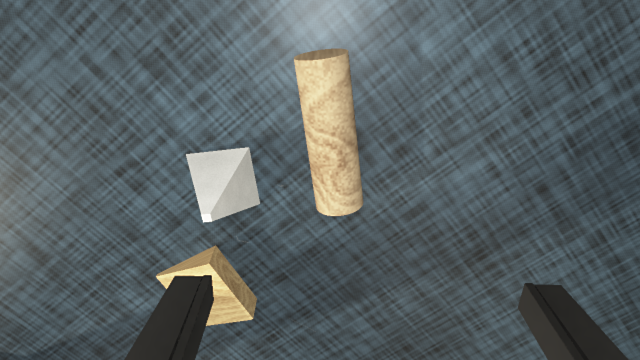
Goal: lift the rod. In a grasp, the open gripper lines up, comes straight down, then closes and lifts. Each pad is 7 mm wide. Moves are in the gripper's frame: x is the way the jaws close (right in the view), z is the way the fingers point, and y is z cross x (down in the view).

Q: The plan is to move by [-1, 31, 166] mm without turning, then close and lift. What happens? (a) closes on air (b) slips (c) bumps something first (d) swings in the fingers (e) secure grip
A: b

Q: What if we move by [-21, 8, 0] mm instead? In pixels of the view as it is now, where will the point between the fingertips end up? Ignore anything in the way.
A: [273, 315]
